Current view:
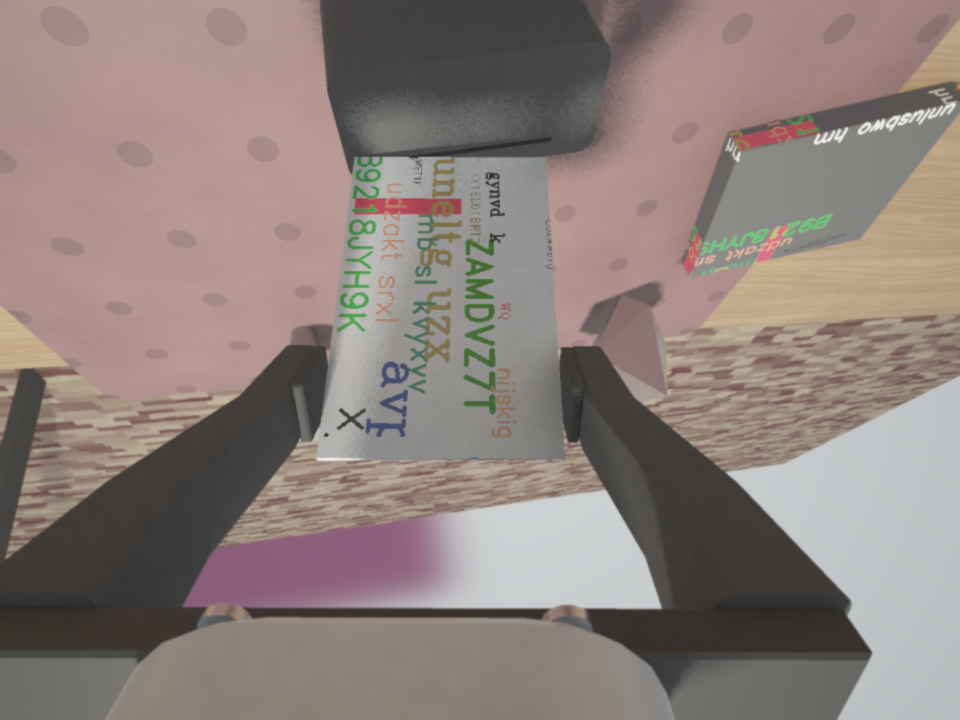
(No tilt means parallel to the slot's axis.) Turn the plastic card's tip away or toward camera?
away

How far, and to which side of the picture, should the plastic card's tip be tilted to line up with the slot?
12° to the left

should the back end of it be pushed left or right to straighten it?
right

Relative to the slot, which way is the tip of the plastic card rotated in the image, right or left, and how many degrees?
Right, 12 degrees

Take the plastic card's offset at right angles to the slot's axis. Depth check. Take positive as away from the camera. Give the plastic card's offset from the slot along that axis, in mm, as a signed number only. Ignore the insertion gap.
-3

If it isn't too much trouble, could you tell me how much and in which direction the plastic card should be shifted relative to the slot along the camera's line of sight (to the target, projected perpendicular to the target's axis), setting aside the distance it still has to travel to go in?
3 mm away from the camera

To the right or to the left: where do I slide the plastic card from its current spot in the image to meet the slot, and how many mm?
To the right, 3 mm
